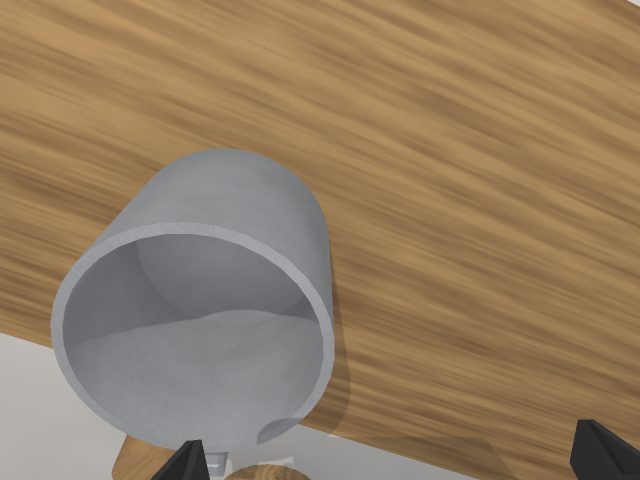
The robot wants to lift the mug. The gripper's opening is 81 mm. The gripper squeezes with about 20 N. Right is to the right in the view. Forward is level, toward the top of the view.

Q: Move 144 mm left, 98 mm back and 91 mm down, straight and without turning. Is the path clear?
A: No.

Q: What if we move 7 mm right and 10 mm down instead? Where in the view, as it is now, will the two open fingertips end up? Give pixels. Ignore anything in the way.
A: (243, 428) and (584, 410)

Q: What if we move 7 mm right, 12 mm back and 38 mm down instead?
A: (257, 387) and (531, 372)

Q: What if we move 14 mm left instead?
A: (143, 460) and (511, 440)
